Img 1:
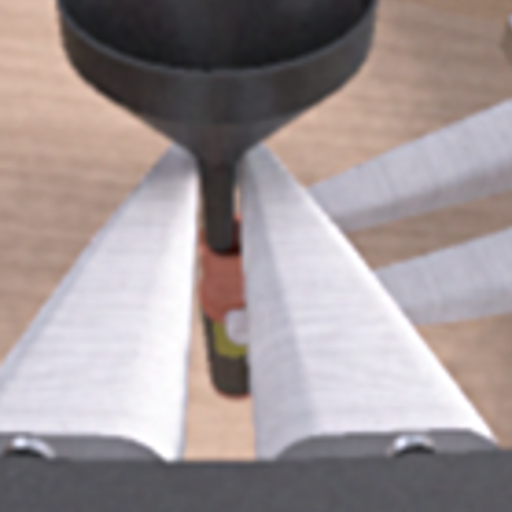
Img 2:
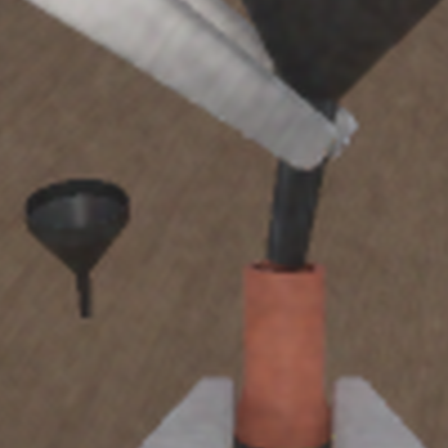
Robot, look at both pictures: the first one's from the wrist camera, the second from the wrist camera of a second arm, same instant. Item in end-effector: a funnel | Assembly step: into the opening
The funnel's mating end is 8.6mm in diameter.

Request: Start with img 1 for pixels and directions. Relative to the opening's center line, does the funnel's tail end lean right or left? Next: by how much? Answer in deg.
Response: Right, 3°
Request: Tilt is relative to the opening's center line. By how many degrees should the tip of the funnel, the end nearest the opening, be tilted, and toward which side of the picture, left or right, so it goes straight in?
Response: 3° to the right
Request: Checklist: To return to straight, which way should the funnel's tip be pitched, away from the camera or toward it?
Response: The tip should be pitched 9° away from the camera.
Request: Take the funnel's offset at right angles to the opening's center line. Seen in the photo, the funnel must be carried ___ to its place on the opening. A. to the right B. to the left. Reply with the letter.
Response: A
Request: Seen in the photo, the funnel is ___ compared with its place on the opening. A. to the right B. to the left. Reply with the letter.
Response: B
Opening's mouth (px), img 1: (228, 238)
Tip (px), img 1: (218, 238)
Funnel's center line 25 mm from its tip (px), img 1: (217, 160)
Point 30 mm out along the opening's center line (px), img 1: (223, 162)
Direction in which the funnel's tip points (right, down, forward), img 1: [-0.01, 0.70, 0.72]
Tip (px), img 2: (285, 260)
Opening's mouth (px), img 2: (284, 266)
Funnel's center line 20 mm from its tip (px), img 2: (305, 142)
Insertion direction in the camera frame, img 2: [-0.01, 0.97, 0.25]
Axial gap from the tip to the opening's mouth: 0.7 mm
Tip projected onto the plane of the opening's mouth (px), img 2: (285, 264)
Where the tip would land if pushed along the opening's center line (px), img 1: (218, 240)
